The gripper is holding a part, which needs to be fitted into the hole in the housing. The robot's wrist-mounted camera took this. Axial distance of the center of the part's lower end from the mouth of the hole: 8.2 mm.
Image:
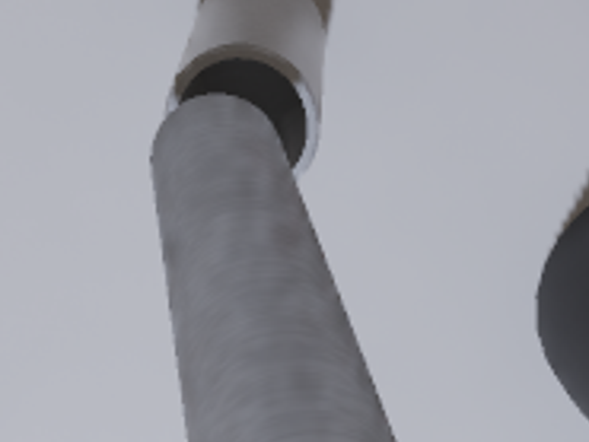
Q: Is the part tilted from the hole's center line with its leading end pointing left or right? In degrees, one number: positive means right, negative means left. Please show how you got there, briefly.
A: Leading end at [217, 162]
50 mm back along its center line: [270, 371]
If it were straight, that would be at [166, 376]
The difference has a component of 100.2 px right
At about 14.9 px/mm, that's 100.2 / 14.9 = 6.7 mm
Its tail end leans asin(6.7 / 50) = 8° that way, so its leading end points left
Answer: -8

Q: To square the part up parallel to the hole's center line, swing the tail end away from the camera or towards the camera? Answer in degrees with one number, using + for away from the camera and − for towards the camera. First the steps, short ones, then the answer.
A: Leading end at [217, 162]
50 mm back along its center line: [270, 371]
If it were straight, that would be at [166, 376]
The difference has a component of 27.4 px towards the camera
At about 13.76 px/mm, that's 27.4 / 13.76 = 2.0 mm
Its tail end leans asin(2.0 / 50) = 2° that way, so its leading end points away from the camera
Answer: 2

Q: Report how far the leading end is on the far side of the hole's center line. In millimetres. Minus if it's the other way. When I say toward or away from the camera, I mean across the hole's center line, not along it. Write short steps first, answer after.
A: Leading end at [217, 162], hole at [241, 126]
Gap along the axis ≈ 8.2 mm
Pushed straight in, it lands at [223, 138]
Its miss has a component of 16.2 px away from the camera
Scale that way ≈ 10.4 px/mm
Offset = 16.2 / 10.4 = 1.6 mm
Answer: 1.6
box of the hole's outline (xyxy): [176, 58, 307, 192]
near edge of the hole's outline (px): [256, 60]
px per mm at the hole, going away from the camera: 10.4
